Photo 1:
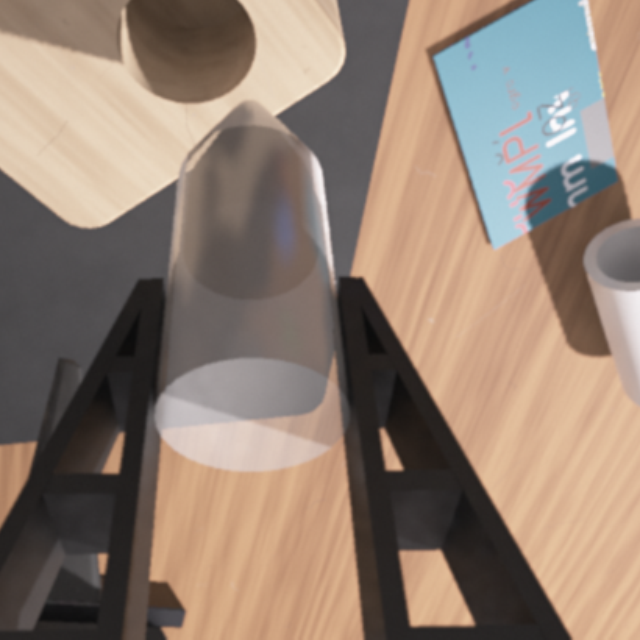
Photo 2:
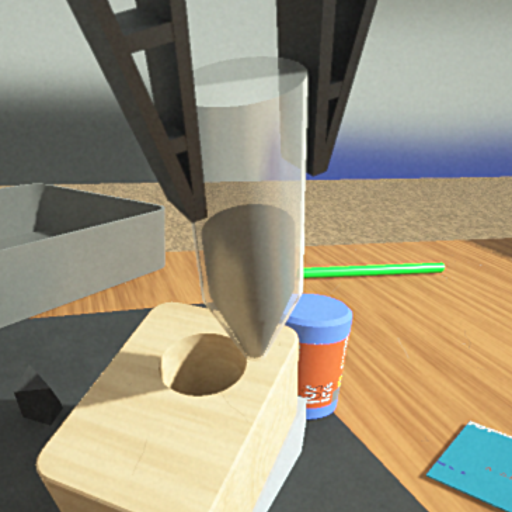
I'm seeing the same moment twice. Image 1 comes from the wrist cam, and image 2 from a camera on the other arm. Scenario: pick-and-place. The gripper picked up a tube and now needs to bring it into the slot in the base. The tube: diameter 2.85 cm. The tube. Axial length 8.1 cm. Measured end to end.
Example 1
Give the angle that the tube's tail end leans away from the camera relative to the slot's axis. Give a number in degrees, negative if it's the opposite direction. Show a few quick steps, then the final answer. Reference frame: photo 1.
If it were straight, the tube would be seen about 33° from end-on
It's seen about 33° from end-on
Its tail end leans 33 - 33 = 0°
Answer: 0
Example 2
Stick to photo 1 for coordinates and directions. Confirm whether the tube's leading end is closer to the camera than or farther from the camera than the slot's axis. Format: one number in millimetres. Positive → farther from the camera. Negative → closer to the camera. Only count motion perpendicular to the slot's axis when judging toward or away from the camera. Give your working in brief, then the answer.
Photo 1: tip at (249,113), slot at (187,43)
Photo 2: tip at (255,353), slot at (202,363)
Let g be the gap along the axis, d the offset away from photo 1's camera, and s the offset to the right in photo 1
s ≈ 14.3 mm
In photo 1 it looks 12.8 mm out along the axis: 0.48 g + 0.88 d - 0.07 s = 12.8
In photo 2 it looks 0.3 mm out along the axis: 0.71 g - 0.67 d + 0.2 s = 0.3
Solving: g = 7.4 mm, d = 11.7 mm
Answer: 11.7
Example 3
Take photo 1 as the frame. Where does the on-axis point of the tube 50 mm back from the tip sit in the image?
(250,273)
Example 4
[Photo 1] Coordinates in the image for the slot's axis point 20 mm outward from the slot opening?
(181,93)
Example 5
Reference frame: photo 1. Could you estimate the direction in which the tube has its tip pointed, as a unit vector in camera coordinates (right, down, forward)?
[-0.01, -0.70, 0.72]
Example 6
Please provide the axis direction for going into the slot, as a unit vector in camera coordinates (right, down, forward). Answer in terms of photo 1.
[-0.01, -0.70, 0.72]
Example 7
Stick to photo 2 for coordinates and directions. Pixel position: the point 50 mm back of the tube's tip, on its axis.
(246,210)
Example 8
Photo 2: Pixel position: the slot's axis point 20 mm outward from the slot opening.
(195,317)
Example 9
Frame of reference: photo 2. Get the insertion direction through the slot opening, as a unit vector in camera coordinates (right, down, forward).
[0.14, 0.69, 0.71]
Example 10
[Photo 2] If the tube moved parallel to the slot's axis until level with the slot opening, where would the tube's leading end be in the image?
(256,369)
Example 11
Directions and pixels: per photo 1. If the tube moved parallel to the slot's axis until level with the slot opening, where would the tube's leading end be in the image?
(249,95)
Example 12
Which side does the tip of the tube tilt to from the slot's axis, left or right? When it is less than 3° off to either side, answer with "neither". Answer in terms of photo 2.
neither
